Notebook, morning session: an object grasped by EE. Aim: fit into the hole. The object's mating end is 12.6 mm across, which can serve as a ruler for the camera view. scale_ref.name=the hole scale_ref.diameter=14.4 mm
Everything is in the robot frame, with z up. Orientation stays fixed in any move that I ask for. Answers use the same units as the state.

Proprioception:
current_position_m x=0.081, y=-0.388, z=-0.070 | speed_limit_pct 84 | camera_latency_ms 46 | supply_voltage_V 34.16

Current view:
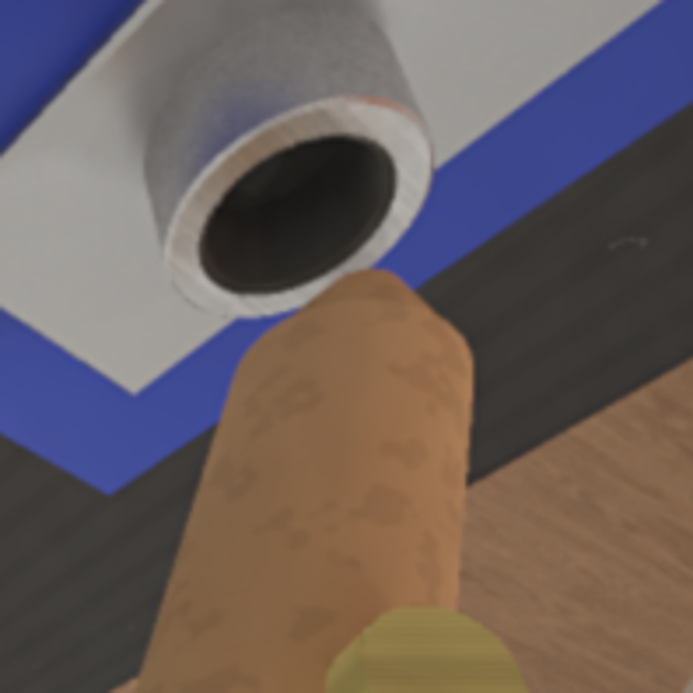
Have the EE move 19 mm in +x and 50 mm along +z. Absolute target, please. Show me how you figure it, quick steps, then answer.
Now at x=0.081, y=-0.388, z=-0.070
Move by x=0.019, y=0.000, z=0.050
x: 0.081 + 0.019 = 0.100
y: -0.388 + 0.000 = -0.388
z: -0.070 + 0.050 = -0.020
=> x=0.100, y=-0.388, z=-0.020

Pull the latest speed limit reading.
84%
